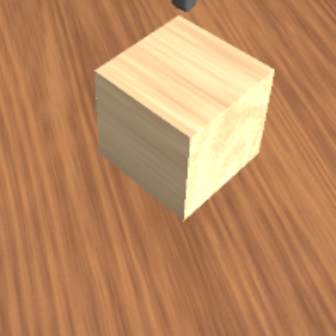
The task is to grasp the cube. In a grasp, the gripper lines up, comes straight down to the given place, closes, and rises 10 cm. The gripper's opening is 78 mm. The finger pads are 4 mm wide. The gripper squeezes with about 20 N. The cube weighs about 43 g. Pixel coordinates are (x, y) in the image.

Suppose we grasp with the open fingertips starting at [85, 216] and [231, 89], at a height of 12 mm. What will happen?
It's held firmly, and lifts cleanly.
